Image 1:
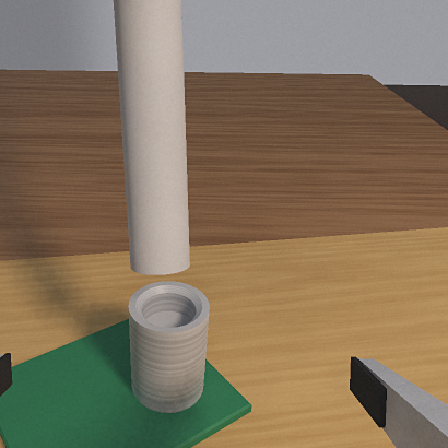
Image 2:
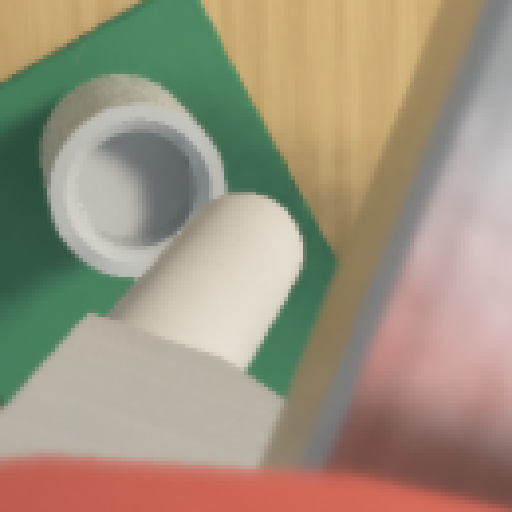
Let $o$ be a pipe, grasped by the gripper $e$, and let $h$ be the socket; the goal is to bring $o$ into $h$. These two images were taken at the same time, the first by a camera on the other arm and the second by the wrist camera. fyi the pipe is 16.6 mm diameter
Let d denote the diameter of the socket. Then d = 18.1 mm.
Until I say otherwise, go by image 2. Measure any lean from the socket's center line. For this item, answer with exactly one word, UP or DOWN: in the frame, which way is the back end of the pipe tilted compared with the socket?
DOWN
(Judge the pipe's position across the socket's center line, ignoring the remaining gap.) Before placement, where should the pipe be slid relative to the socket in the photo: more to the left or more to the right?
It should be slid more to the left.
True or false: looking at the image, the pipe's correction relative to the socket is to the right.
False
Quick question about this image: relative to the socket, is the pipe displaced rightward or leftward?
It's displaced rightward.
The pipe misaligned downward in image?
Yes
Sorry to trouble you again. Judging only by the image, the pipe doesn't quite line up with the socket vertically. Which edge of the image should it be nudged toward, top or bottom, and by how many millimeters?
Top, 3.9 mm
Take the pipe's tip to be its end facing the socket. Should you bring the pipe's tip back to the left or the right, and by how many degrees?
The left, 18°
